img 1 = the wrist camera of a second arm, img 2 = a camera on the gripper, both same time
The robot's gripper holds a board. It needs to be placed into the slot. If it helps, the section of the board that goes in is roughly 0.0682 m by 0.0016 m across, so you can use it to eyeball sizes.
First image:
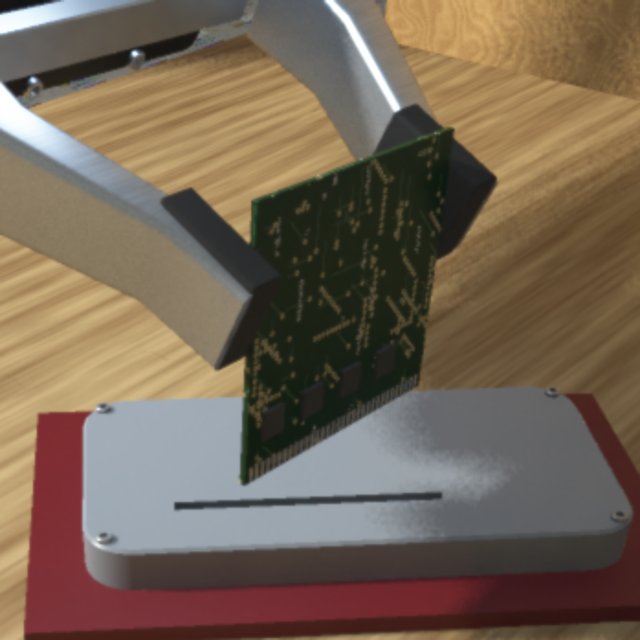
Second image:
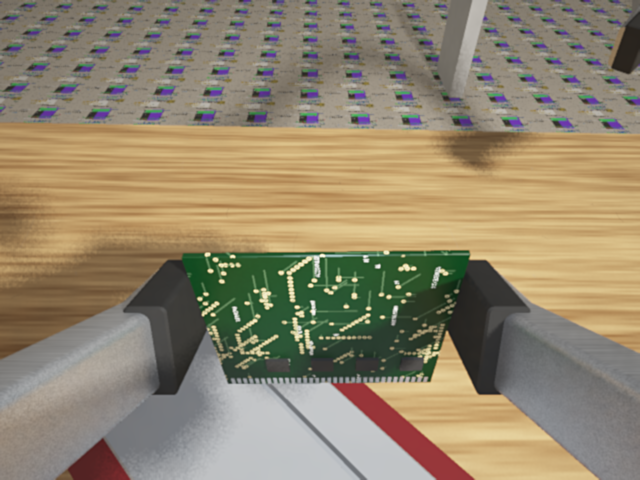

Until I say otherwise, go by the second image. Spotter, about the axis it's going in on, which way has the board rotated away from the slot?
Counterclockwise

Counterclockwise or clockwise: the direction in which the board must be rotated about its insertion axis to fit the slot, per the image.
clockwise

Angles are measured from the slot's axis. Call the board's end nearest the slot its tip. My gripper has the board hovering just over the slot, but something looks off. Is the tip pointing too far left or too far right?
Too far right.

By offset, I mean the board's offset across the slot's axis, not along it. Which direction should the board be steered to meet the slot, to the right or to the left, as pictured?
It should be steered to the left.

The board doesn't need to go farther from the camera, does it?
No, it doesn't.

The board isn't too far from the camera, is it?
Yes, it is.

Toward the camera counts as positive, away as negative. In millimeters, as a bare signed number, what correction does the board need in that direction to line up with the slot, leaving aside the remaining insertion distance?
9
